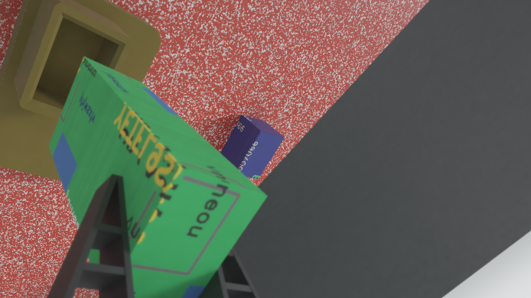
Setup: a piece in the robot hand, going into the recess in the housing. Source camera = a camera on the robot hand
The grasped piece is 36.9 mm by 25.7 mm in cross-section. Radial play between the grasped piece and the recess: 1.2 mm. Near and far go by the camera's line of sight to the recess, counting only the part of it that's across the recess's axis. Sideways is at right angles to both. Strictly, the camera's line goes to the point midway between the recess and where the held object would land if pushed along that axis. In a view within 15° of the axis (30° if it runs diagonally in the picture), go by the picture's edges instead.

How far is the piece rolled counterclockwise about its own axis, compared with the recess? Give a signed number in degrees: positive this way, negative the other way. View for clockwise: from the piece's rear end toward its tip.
0.0

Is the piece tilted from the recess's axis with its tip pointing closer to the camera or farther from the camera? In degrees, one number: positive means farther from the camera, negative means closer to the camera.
4.2

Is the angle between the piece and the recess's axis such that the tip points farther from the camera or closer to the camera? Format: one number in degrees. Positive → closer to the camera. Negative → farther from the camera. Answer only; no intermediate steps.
-4.2
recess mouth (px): (76, 73)
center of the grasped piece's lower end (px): (95, 114)
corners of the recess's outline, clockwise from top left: (63, 18), (120, 46), (86, 119), (32, 100)
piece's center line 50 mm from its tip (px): (136, 175)
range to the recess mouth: 19.5 cm
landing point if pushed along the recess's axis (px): (75, 76)
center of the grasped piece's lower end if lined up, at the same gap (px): (97, 110)
